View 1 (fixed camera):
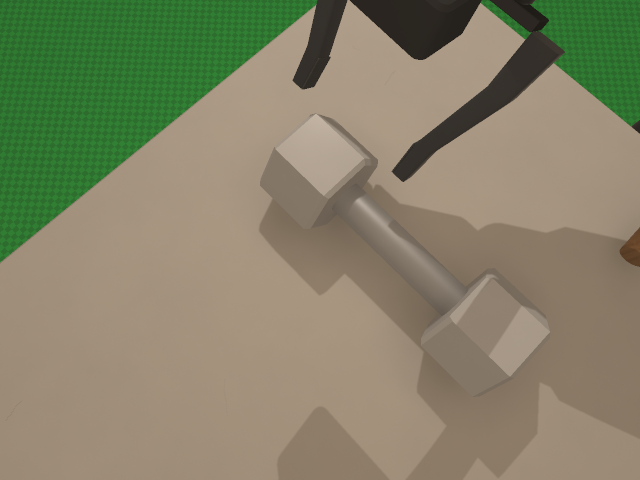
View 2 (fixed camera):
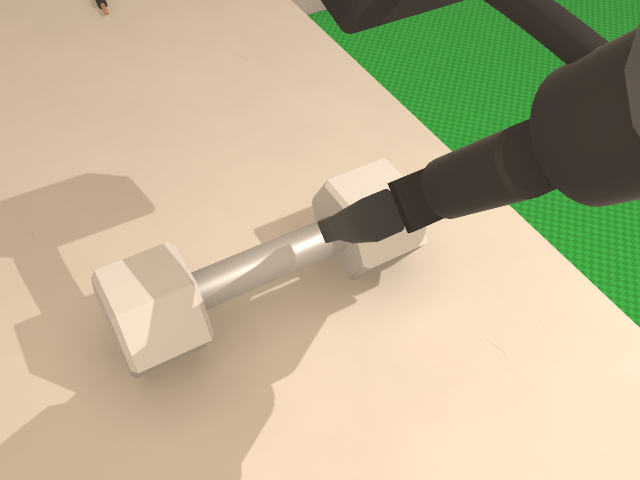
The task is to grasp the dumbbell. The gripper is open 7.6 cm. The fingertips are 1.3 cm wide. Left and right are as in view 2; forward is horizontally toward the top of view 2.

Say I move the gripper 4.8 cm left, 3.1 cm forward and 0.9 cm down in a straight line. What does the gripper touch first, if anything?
The dumbbell
